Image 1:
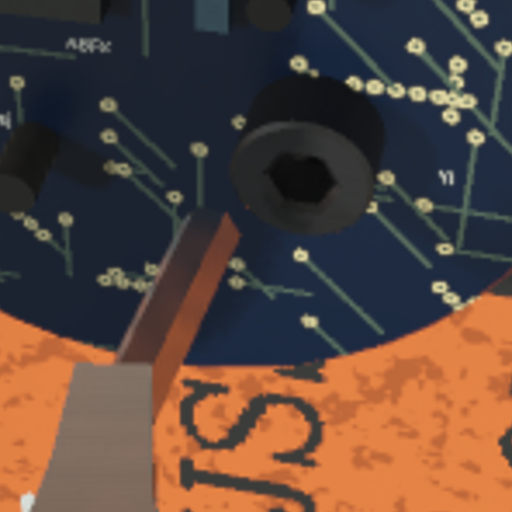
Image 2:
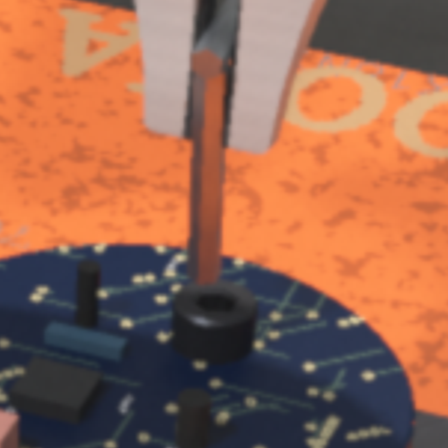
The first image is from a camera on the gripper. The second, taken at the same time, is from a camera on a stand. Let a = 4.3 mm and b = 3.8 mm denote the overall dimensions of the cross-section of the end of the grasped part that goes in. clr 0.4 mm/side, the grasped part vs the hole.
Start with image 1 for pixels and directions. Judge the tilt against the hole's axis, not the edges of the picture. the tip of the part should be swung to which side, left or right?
left
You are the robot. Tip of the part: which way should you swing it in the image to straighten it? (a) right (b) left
b
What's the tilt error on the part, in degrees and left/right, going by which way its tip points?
5° right
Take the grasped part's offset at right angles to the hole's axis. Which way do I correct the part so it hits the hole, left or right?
right
